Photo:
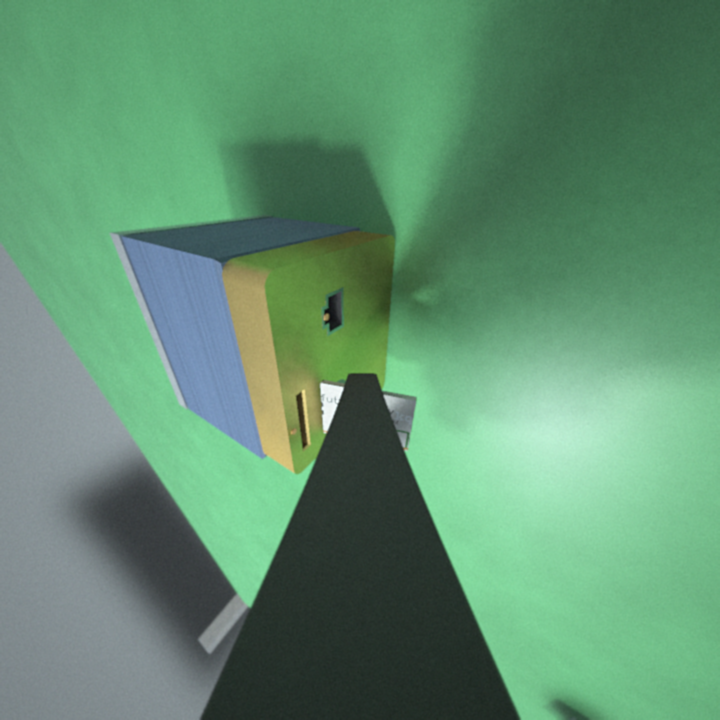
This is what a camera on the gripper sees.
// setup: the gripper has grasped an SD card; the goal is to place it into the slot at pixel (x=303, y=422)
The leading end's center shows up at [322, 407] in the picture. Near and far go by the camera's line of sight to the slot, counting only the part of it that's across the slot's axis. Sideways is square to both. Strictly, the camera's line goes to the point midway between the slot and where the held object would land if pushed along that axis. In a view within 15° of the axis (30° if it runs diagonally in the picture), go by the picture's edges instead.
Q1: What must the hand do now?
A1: Tilt the SD card's rear end 15° down in the image and 13° closer to the camera, pivoting on its leading end. Shift the SD card 7.5 mm down in the image and 5.5 mm closer to the camera. Then push it straight in.
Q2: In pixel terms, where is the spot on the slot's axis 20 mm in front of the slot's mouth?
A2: [352, 448]
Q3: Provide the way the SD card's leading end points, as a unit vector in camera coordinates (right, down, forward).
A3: [-0.97, -0.16, 0.19]
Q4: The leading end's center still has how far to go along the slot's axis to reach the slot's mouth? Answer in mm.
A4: 0.7 mm
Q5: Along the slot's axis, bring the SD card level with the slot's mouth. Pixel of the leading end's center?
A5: [321, 406]
